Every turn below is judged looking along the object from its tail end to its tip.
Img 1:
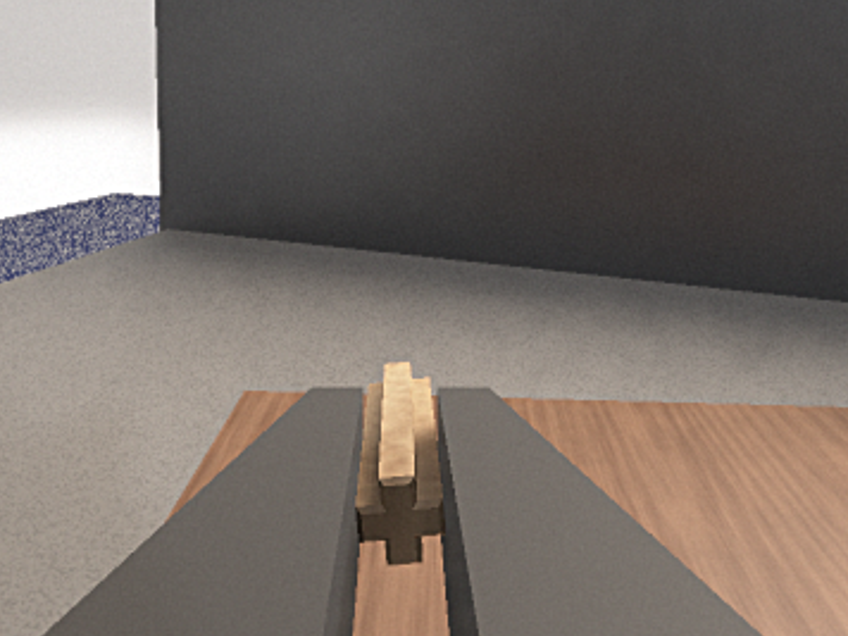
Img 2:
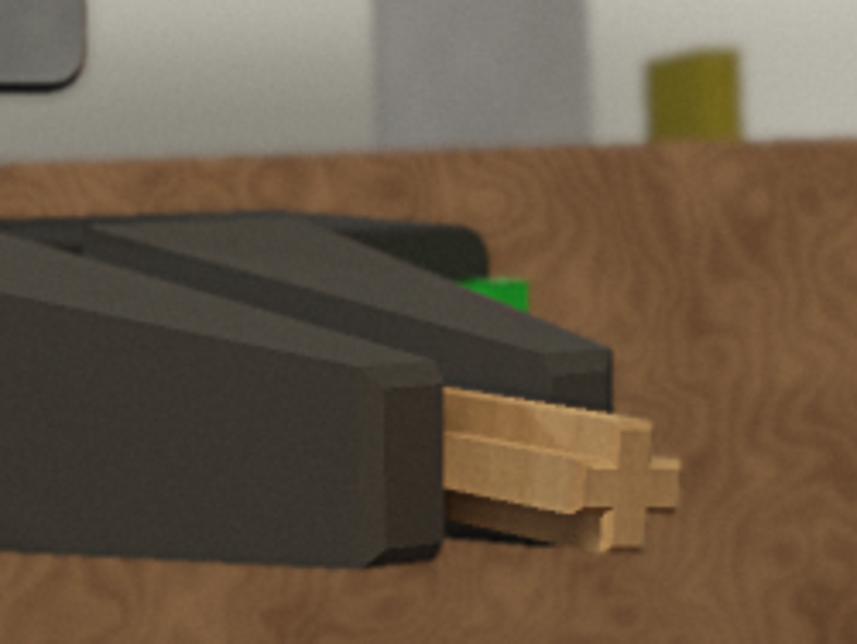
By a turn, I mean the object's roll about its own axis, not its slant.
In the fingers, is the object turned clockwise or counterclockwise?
Counterclockwise
